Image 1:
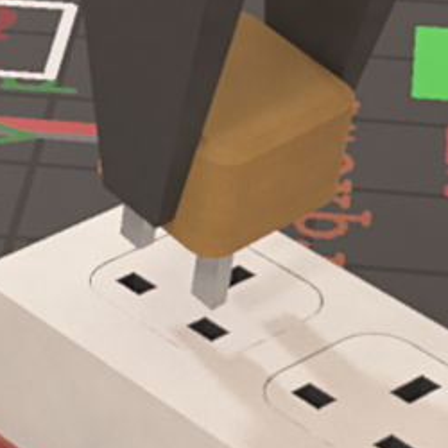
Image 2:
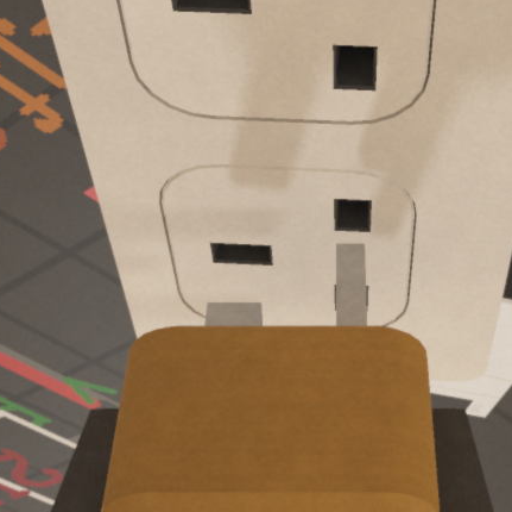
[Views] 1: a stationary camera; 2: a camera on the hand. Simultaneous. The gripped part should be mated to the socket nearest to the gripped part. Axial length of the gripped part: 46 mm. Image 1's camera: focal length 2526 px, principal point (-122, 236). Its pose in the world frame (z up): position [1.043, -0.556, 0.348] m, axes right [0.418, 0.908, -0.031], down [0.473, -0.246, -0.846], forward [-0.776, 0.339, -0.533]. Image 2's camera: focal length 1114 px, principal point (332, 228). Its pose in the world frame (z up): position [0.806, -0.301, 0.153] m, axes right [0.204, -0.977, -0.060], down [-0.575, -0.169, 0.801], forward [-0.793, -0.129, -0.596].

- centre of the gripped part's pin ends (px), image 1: (206, 251)
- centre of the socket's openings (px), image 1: (205, 290)
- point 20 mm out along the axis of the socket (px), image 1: (209, 208)
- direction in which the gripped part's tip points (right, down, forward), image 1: [-0.03, 0.74, 0.67]
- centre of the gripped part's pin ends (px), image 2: (285, 309)
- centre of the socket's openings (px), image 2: (290, 256)
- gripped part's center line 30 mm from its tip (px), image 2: (278, 481)
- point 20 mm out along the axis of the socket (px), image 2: (278, 370)
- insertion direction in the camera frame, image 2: [0.06, -0.80, 0.60]
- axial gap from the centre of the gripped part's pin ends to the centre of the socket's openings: 9 mm
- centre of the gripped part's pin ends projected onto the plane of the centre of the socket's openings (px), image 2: (290, 257)
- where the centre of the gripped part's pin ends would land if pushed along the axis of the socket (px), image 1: (204, 289)
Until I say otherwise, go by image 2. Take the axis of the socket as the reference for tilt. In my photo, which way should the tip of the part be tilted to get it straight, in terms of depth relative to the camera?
Toward the camera
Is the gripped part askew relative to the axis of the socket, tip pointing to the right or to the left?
left
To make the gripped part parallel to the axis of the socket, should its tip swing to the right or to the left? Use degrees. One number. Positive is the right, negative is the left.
2.5
